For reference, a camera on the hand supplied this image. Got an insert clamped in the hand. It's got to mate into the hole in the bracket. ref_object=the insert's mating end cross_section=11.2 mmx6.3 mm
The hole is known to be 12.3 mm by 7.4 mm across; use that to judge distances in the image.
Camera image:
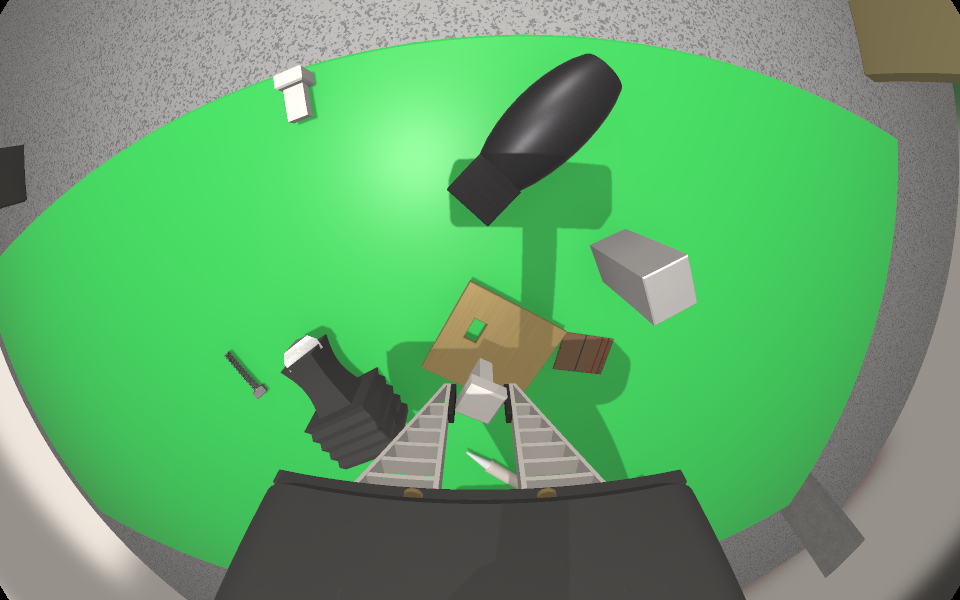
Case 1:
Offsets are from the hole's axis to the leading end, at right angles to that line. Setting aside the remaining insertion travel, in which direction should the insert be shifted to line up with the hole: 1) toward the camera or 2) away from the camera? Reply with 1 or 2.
1
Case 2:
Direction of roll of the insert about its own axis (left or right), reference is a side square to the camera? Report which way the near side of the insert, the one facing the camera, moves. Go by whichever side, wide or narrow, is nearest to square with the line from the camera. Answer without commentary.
right
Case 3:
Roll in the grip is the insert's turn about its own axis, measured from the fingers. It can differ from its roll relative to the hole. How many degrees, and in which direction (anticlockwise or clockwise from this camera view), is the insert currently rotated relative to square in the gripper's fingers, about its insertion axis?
27°, clockwise
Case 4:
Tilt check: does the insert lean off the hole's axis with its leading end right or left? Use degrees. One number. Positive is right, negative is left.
3
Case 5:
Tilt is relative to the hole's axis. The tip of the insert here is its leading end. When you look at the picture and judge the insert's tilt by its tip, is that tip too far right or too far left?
The tip is too far right.
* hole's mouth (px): [475, 331]
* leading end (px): [480, 369]
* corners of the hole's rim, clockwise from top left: [474, 318], [487, 324], [475, 343], [463, 337]
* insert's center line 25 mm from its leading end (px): [480, 403]
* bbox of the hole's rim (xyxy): [463, 318, 487, 343]
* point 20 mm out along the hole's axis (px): [476, 349]
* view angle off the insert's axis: 33°
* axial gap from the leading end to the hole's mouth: 26 mm
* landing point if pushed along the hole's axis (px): [478, 343]
